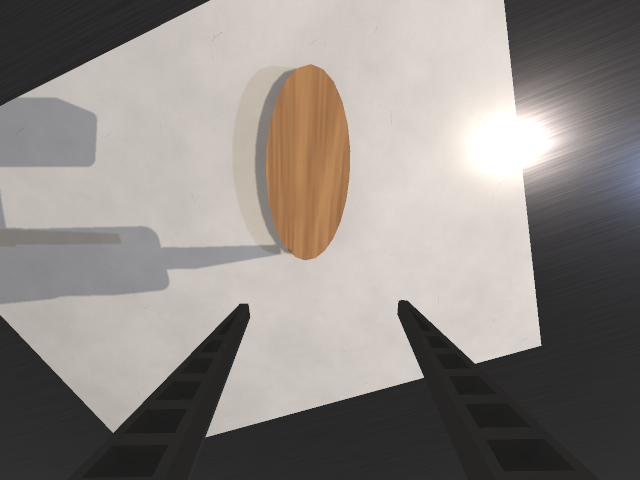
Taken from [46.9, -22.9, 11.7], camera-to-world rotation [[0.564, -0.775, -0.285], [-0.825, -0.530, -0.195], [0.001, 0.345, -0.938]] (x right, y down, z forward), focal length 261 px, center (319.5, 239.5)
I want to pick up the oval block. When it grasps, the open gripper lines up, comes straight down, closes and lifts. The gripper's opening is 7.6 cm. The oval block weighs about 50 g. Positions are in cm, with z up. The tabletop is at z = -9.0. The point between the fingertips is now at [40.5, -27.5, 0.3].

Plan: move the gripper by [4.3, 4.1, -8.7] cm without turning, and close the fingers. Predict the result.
It's held firmly, and lifts cleanly.
